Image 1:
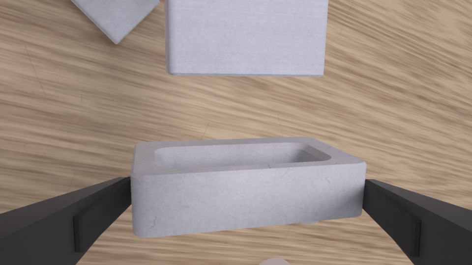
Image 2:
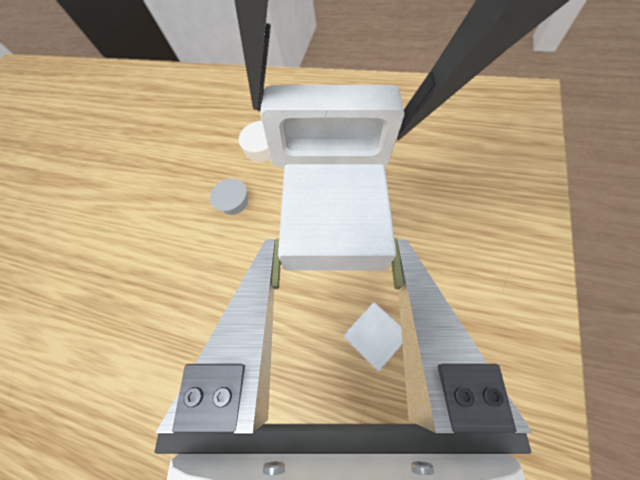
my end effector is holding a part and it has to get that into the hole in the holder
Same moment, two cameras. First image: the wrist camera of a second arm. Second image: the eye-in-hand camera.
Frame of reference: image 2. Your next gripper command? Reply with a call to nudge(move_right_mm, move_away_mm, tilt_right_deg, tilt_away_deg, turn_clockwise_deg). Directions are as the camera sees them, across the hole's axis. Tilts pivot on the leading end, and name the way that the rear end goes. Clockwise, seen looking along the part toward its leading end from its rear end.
nudge(0.0, 0.0, 0, 0, 0)

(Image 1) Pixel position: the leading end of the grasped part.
(243, 75)

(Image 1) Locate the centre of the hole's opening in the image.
(241, 153)

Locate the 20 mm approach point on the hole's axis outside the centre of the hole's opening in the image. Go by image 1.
(243, 88)

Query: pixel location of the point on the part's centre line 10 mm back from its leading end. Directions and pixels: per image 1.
(244, 40)

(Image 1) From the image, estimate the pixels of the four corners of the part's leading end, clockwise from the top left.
(167, 73), (299, 75), (322, 77), (171, 75)

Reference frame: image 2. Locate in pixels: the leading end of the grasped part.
(333, 175)

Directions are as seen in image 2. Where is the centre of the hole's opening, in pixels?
(332, 138)

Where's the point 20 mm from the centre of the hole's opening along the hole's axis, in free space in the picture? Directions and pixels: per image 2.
(333, 169)

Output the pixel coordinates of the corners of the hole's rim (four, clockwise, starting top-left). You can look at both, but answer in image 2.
(281, 120), (385, 120), (377, 153), (286, 153)

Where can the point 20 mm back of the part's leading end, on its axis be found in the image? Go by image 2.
(334, 212)

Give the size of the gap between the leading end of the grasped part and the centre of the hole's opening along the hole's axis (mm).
23.8

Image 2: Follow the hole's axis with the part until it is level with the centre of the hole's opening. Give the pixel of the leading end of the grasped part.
(332, 138)

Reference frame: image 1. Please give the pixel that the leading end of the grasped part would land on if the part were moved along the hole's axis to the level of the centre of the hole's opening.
(241, 153)

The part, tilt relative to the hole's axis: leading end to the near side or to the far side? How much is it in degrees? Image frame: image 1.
0°

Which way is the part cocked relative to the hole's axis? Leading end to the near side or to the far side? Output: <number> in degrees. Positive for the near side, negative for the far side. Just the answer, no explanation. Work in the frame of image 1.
0
